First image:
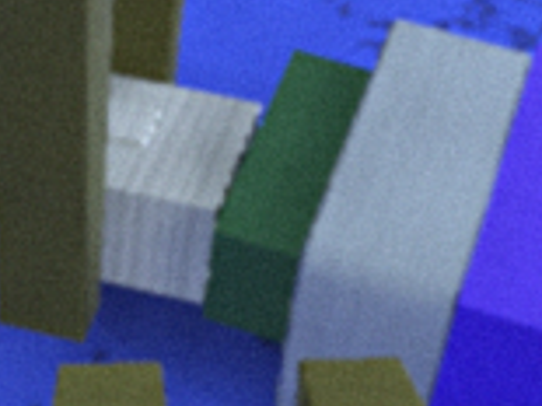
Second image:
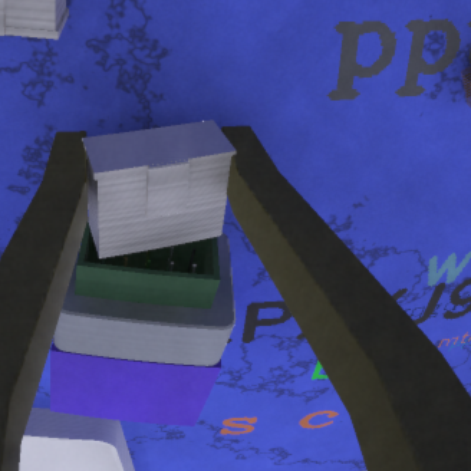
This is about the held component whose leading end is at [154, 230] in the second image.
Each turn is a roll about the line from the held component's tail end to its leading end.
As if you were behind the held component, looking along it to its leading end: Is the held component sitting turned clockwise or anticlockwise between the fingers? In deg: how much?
Anticlockwise, 11 degrees
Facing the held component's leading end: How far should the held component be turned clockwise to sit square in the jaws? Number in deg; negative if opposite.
-11
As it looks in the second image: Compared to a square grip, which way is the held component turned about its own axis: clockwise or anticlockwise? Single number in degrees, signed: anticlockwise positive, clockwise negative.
+11
